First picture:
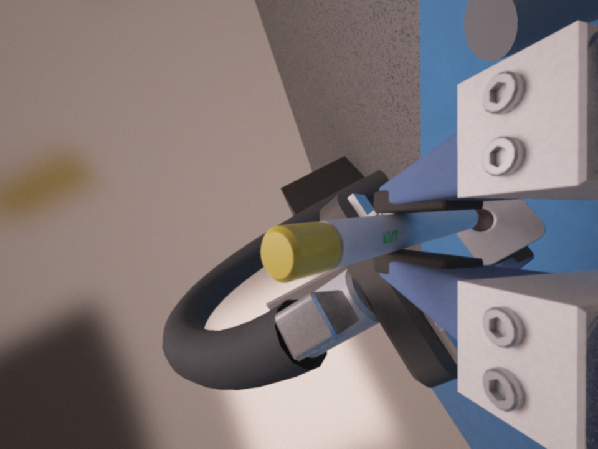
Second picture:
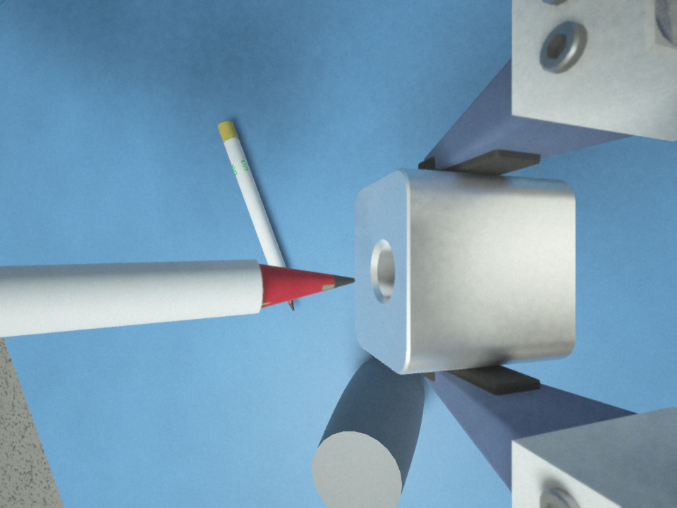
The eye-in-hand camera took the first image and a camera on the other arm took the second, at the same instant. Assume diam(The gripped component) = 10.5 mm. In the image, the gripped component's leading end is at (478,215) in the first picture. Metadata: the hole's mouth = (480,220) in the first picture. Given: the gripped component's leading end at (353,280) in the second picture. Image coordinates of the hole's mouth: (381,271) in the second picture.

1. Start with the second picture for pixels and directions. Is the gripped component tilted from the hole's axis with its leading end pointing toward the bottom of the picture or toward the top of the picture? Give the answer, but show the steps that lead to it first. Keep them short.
Leading end at (353,280)
50 mm back along its center line: (80,296)
If it were straight, that would be at (96,284)
The difference has a component of 10.2 px toward the bottom of the picture
At about 5.8 px/mm, that's 10.2 / 5.8 = 1.8 mm
Its rear end leans asin(1.8 / 50) = 2° that way, so its leading end points toward the top of the picture
So: Up
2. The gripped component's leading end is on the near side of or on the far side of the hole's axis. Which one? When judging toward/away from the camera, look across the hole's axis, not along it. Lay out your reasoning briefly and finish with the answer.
Leading end at (353,280), hole at (381,271)
Gap along the axis ≈ 6.3 mm
Pushed straight in, it lands at (380,279)
Its miss has a component of 1.6 px to the far side
Scale that way ≈ 1.65 px/mm
Offset = 1.6 / 1.65 = 1.0 mm
So: Far side
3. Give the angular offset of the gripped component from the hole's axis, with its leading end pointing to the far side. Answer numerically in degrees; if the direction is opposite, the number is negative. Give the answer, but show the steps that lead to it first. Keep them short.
If it were straight, the gripped component would be seen about 73° from end-on
It's seen about 62° from end-on
Its rear end leans 73 - 62 = 11° to the near side, so its leading end points to the far side
So: 11
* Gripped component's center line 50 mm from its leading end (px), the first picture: (442,222)
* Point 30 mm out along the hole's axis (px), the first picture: (475,218)
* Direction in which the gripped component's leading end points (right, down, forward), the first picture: [0.68, -0.08, 0.73]
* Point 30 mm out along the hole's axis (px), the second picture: (243,272)
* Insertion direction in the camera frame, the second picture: [0.96, 0.00, 0.27]
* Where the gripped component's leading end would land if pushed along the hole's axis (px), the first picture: (479,215)
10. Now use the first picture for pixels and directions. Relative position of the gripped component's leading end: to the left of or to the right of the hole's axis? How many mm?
Left, 0.4 mm
